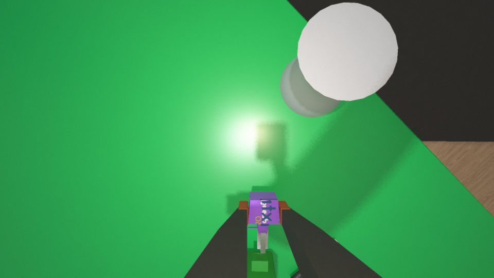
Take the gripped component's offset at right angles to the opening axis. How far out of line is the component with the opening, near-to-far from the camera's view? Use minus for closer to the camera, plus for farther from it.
-2.5 mm
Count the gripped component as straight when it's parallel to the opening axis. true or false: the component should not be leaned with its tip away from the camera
true
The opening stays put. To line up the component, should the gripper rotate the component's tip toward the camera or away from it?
Rotate the tip 4.6° toward the camera.
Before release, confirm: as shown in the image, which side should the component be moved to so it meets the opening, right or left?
Left
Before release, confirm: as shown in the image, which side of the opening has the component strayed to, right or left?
Right
